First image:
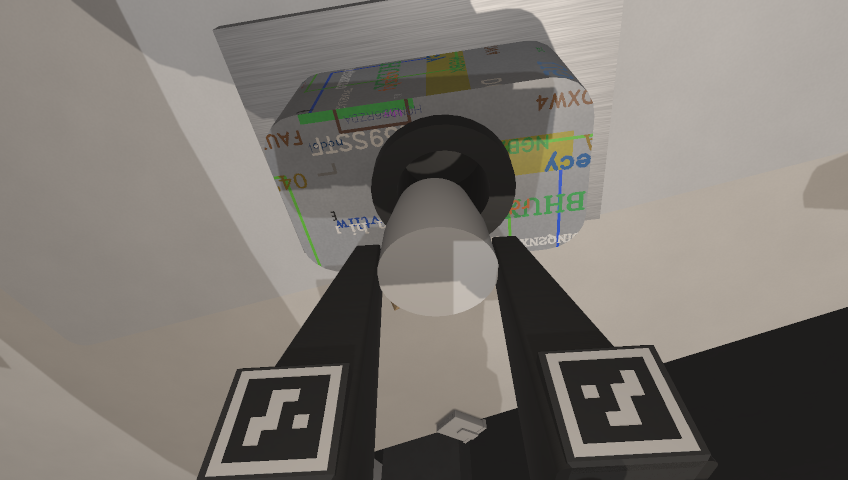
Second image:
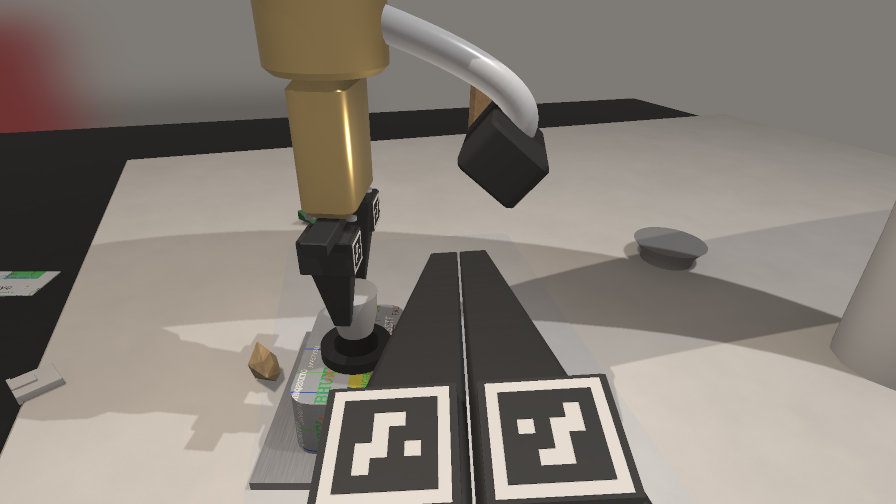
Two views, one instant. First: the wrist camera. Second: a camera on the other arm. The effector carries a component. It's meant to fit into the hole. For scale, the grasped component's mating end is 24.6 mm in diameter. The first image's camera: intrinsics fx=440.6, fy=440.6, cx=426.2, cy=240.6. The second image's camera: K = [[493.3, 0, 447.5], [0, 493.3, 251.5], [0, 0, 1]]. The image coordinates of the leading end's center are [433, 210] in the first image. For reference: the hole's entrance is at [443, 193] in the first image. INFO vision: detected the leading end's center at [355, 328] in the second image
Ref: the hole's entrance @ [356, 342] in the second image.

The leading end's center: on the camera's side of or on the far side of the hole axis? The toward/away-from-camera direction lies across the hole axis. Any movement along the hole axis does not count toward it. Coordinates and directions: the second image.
far side
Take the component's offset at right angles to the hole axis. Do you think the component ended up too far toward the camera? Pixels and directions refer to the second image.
No
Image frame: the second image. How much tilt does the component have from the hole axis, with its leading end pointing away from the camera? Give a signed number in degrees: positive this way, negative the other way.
1
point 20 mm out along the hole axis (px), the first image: [445, 238]
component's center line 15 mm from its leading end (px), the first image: [436, 247]
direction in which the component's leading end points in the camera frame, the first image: [-0.02, -0.63, 0.78]
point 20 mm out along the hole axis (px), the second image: [354, 312]
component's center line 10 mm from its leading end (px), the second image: [354, 314]
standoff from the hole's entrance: 7.0 mm
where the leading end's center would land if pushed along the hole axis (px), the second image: [356, 339]
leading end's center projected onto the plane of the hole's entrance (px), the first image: [433, 195]
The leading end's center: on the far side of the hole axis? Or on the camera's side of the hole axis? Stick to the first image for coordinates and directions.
far side
